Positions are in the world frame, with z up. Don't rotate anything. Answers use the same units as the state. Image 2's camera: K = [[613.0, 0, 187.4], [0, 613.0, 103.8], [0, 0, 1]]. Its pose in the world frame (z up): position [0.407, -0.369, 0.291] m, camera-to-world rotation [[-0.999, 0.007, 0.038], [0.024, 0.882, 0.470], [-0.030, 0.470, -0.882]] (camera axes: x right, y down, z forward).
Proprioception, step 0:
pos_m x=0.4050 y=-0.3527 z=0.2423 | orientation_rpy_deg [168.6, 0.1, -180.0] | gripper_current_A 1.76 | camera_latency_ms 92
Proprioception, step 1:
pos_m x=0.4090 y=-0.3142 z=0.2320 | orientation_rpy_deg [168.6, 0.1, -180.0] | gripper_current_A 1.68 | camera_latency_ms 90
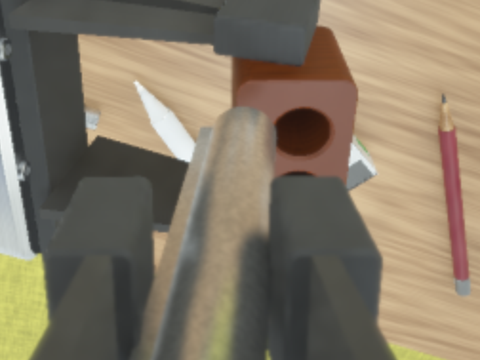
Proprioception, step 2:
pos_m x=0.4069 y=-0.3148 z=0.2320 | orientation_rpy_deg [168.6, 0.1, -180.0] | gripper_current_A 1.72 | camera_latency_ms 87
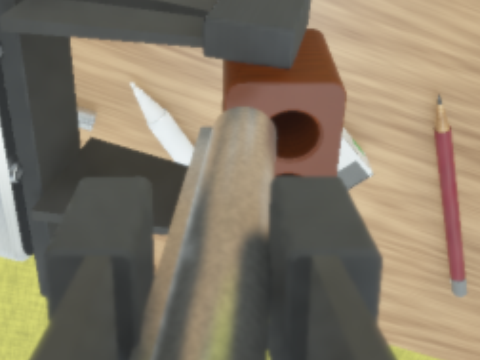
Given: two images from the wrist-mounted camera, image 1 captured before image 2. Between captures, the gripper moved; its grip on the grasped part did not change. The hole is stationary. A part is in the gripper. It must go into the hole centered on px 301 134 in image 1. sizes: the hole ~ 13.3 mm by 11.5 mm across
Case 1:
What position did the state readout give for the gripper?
x=0.4069 y=-0.3148 z=0.2320
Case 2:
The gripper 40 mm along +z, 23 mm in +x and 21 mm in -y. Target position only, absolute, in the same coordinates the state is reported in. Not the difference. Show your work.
Now at x=0.4069 y=-0.3148 z=0.2320
Move by x=0.0230 y=-0.0210 z=0.0400
x: 0.4069 + 0.0230 = 0.4299
y: -0.3148 - 0.0210 = -0.3358
z: 0.2320 + 0.0400 = 0.2720
Answer: x=0.4299 y=-0.3358 z=0.2720
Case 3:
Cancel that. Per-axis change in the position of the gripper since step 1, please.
x=-0.0021 y=-0.0006 z=0.0000
